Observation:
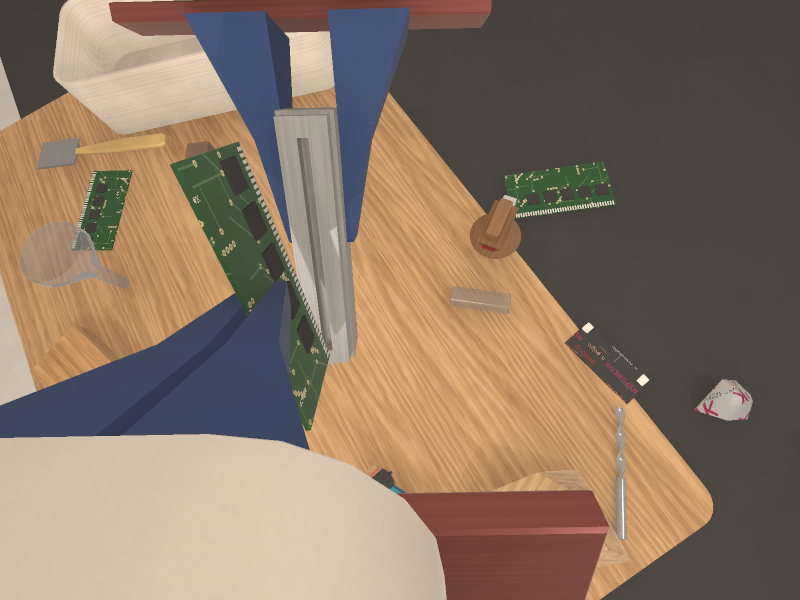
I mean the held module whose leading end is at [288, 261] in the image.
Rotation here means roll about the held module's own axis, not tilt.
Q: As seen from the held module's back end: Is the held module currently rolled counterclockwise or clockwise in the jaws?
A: Counterclockwise

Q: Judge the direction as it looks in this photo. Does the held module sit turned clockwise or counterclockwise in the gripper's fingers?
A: Counterclockwise
